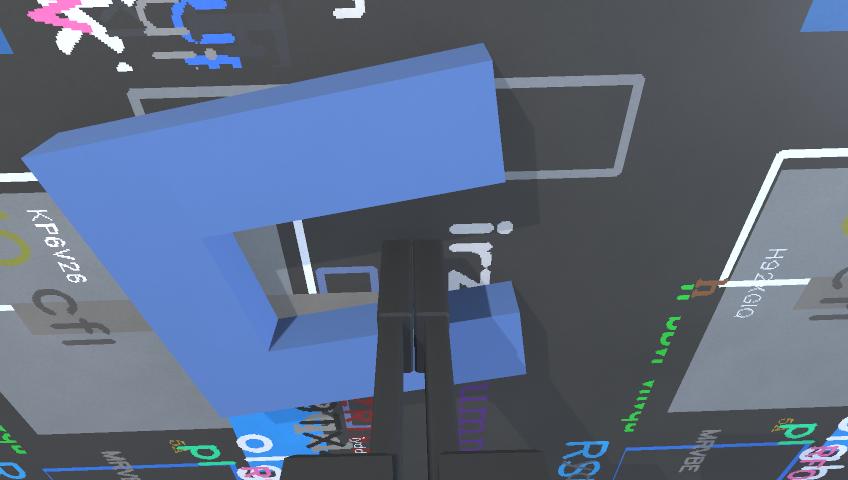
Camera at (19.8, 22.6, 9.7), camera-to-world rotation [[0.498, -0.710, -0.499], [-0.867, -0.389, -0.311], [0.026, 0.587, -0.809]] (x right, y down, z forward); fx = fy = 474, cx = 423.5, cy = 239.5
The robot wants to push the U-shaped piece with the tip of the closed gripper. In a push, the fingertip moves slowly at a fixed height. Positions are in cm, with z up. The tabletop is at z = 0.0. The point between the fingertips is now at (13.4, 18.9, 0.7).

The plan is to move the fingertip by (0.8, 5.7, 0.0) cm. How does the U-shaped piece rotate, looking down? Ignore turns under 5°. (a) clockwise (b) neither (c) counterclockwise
c

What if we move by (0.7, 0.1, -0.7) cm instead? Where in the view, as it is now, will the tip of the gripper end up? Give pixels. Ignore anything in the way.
(423, 229)

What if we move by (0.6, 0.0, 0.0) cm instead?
(425, 250)

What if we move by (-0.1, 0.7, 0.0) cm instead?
(386, 258)
